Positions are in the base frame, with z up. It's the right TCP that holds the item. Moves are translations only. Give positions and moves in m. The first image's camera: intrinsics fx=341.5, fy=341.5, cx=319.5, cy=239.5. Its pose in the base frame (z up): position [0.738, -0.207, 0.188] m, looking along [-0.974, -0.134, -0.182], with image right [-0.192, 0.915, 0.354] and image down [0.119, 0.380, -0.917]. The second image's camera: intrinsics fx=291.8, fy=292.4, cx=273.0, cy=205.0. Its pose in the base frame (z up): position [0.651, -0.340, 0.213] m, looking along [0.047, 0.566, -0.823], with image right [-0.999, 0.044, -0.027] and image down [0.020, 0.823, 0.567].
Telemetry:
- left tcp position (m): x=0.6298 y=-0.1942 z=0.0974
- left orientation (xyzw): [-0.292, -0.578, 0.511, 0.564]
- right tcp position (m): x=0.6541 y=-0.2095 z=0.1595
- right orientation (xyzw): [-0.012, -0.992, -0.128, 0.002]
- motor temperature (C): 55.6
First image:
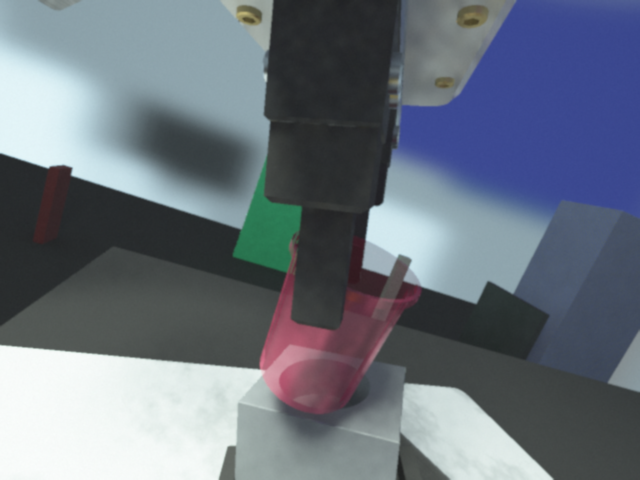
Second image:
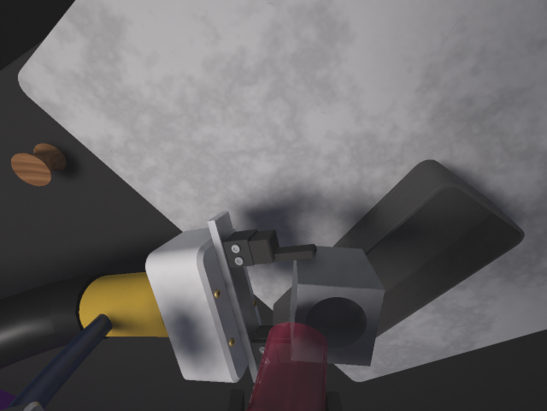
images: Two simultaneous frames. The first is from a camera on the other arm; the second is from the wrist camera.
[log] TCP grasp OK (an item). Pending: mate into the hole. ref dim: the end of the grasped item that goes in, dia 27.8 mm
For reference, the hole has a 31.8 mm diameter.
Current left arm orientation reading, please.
[-0.292, -0.578, 0.511, 0.564]
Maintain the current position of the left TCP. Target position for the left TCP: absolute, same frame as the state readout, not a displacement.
x=0.6298 y=-0.1942 z=0.0974
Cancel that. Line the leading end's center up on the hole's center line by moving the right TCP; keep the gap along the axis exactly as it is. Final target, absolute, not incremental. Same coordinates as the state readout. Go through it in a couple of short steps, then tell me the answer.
Now at x=0.6541 y=-0.2095 z=0.1595
Move by x=-0.0204 y=0.0023 z=0.0007
x: 0.6541 - 0.0204 = 0.6337
y: -0.2095 + 0.0023 = -0.2072
z: 0.1595 + 0.0007 = 0.1602
Answer: x=0.6337 y=-0.2072 z=0.1602
